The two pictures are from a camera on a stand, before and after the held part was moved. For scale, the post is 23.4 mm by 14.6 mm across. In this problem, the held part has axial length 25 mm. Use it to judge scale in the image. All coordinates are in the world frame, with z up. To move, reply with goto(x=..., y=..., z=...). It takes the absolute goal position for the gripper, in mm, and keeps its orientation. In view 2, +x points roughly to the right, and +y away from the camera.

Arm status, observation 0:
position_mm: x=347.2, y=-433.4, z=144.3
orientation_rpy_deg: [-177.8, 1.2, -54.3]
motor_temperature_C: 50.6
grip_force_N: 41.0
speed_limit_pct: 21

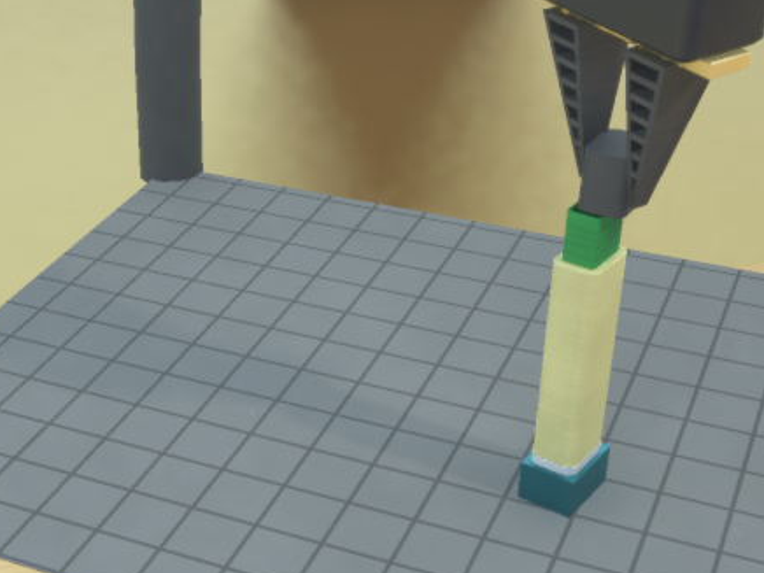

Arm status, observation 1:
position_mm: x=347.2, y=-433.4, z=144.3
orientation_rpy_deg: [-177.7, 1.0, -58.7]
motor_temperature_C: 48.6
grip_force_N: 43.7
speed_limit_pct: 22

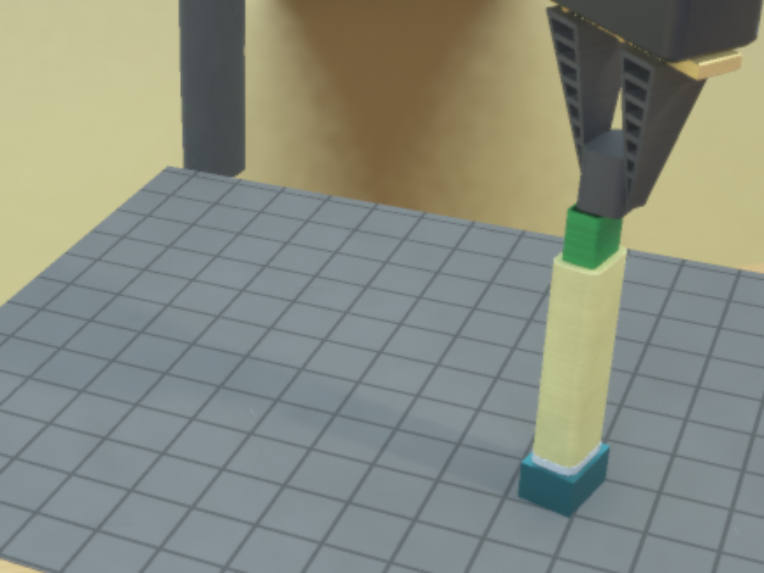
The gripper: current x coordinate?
347.2 mm
